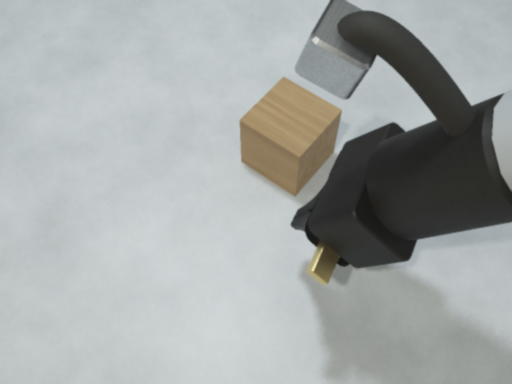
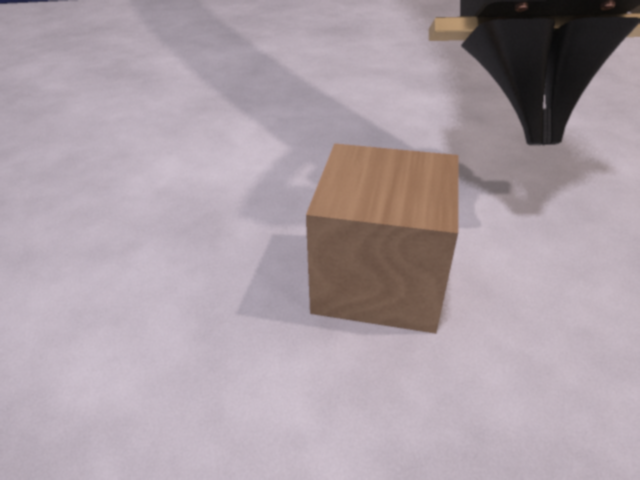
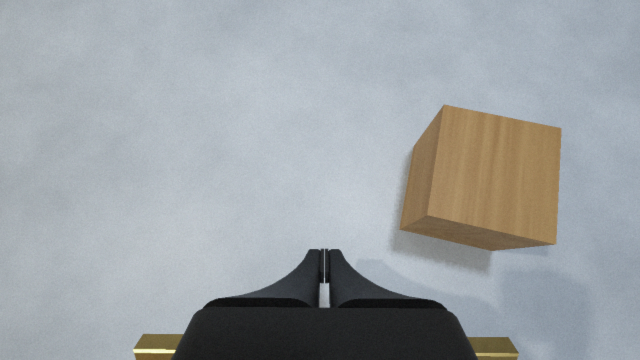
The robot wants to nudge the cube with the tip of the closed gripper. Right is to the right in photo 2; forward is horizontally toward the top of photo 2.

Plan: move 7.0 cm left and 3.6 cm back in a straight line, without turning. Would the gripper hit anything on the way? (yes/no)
yes
